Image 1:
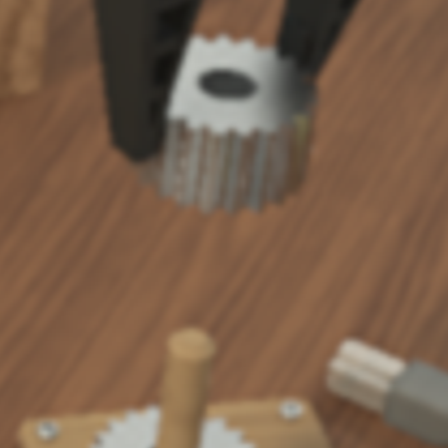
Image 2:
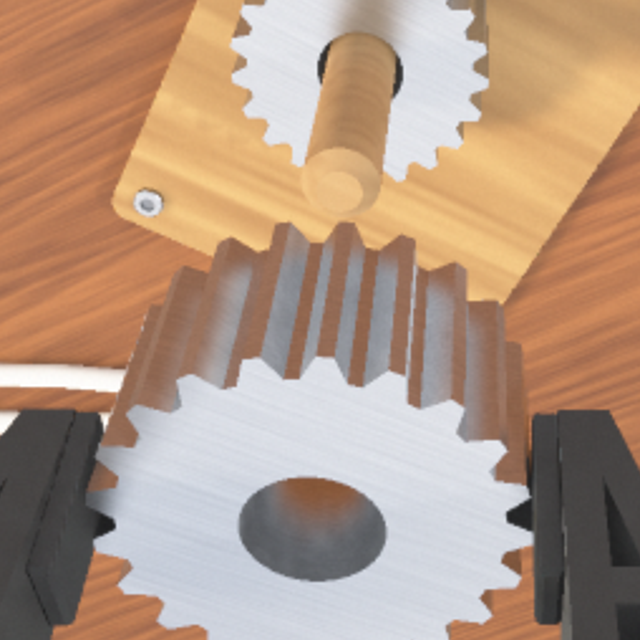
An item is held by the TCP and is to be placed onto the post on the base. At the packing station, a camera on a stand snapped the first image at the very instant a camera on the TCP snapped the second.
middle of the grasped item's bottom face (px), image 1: [216, 163]
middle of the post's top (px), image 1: [192, 337]
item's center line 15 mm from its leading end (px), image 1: [225, 99]
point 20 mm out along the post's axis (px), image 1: [204, 257]
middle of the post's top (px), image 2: [339, 192]
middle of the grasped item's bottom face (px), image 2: [333, 385]
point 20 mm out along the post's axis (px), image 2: [322, 289]
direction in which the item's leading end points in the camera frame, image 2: [-0.02, -0.61, 0.79]
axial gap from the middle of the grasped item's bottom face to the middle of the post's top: 39.6 mm
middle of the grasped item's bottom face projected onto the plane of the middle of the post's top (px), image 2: [365, 170]
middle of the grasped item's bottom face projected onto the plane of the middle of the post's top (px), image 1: [194, 324]
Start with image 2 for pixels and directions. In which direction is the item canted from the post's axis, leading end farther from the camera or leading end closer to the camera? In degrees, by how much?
0 degrees
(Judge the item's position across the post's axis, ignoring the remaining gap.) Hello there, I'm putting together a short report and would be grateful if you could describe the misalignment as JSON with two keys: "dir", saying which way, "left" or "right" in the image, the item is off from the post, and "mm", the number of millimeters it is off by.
{"dir": "right", "mm": 2.6}
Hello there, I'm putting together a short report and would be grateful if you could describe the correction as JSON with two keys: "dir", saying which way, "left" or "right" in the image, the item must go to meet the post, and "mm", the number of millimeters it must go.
{"dir": "left", "mm": 2.6}
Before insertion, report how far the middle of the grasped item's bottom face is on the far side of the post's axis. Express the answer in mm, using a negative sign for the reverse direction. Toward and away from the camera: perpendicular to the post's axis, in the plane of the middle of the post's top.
-3.6
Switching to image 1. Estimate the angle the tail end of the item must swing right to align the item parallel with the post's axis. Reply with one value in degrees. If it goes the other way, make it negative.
0
